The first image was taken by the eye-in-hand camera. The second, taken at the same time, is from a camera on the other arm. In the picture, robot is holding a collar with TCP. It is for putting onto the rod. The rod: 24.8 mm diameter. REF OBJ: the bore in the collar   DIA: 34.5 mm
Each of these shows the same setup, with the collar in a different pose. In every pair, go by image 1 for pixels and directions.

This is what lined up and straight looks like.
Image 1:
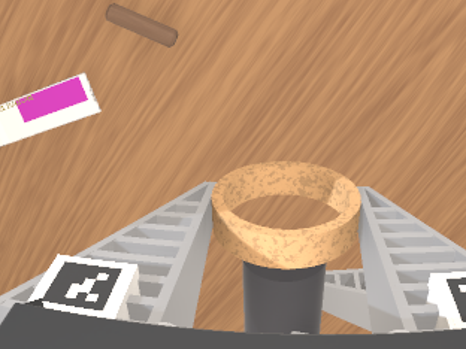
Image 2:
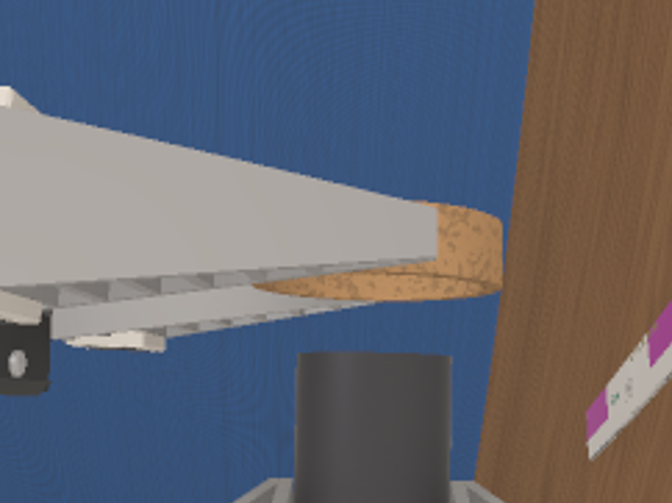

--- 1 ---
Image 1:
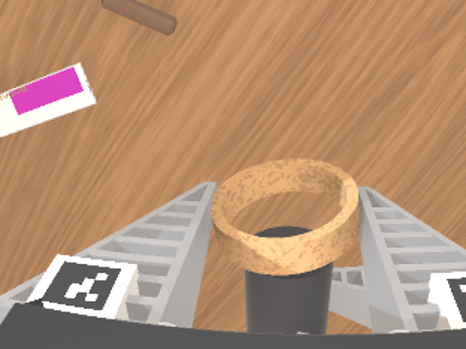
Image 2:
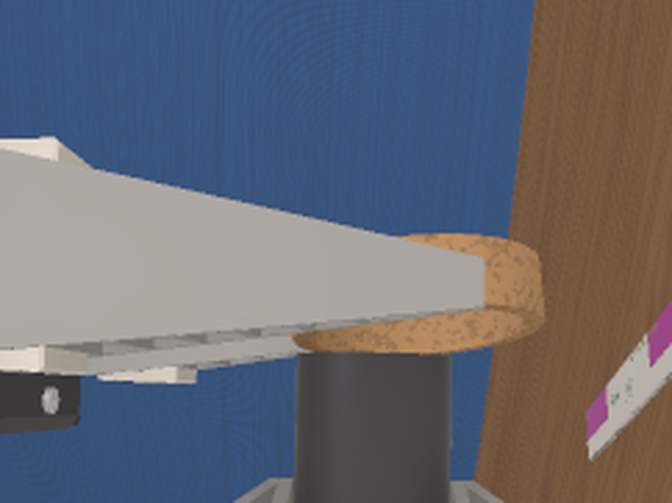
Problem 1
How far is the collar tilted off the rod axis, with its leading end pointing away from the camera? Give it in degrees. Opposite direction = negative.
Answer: 5
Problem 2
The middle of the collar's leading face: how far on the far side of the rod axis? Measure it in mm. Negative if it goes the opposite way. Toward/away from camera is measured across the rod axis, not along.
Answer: 7.1
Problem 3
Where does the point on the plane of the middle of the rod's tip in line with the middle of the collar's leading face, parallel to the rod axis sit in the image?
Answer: [287, 236]

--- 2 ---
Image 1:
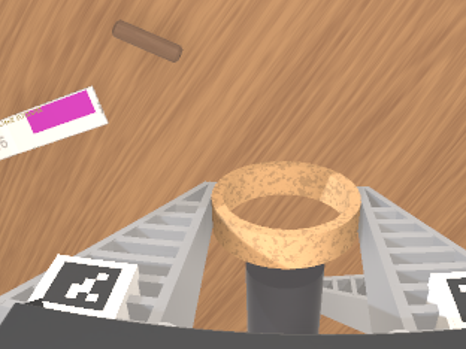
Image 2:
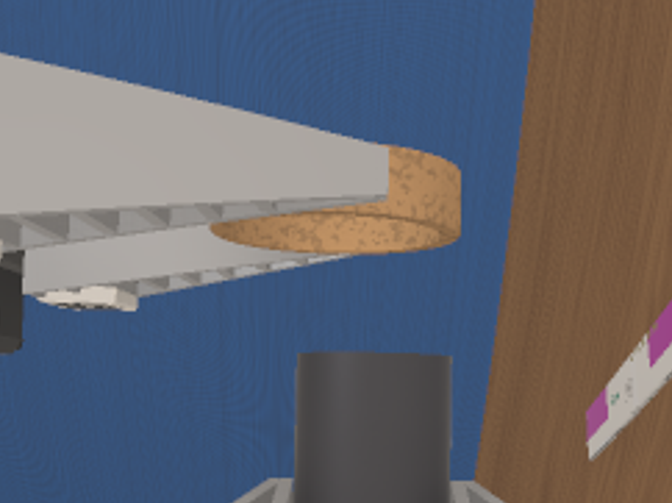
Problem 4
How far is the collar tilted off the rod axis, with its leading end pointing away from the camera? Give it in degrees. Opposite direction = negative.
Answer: 0
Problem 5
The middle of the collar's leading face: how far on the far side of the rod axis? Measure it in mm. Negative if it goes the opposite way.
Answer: -6.8
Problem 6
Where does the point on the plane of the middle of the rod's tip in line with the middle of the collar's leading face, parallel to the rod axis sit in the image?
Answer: [283, 276]
